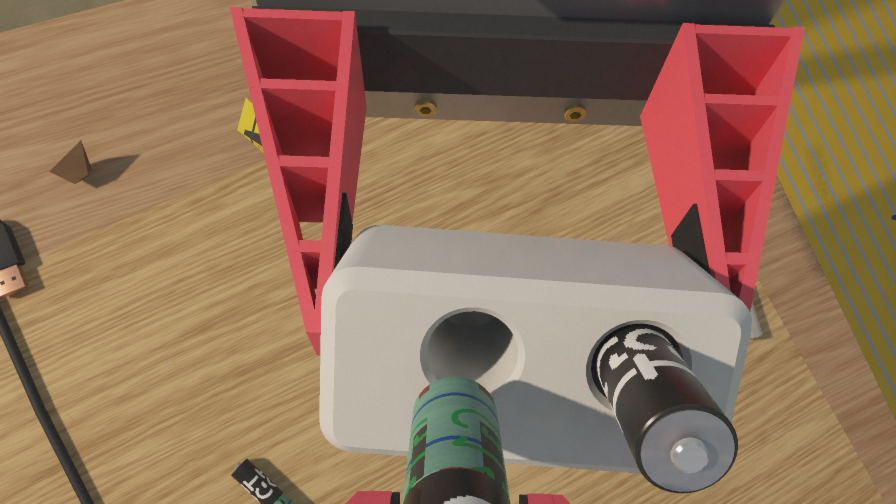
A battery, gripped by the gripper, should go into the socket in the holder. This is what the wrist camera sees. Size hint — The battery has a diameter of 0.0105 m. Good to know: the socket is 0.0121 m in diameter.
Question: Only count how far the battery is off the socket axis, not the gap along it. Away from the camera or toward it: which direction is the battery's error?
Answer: Away from the camera.
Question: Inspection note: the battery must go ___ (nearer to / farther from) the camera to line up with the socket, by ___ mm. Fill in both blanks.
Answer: Nearer to, 5.2 mm
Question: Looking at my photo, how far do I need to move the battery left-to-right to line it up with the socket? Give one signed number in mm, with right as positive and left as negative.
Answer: +2.2 mm
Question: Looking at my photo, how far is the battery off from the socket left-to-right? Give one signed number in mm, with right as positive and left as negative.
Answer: -2.2 mm
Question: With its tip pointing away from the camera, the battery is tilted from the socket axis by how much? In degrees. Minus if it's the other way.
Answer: +1
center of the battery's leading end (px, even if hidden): (454,413)
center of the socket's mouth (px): (472,356)
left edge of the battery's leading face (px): (414,414)
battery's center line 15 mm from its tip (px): (456,486)
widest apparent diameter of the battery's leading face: 81 px
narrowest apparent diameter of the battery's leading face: 73 px
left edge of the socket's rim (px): (426,356)
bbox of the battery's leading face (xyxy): [414, 376, 495, 449]
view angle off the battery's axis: 29 deg
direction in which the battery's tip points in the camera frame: [0.00, -0.25, 0.97]
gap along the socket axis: 5.6 mm
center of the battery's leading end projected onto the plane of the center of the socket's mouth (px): (455,392)
